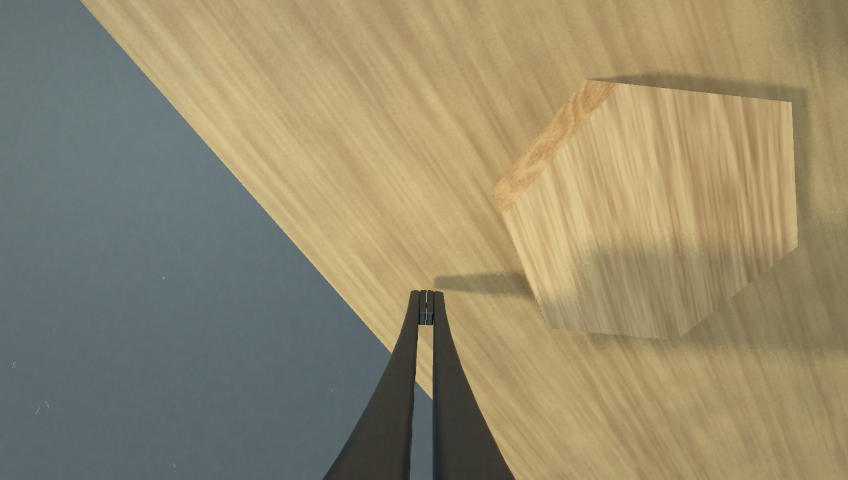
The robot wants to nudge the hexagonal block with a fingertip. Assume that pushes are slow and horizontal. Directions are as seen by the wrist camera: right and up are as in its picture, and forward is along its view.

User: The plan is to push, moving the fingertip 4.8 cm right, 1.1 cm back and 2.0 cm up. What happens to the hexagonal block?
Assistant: It slides along with almost no turn.

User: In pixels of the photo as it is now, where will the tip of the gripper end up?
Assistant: (564, 241)

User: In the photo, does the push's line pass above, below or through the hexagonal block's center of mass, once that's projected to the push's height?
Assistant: Through it
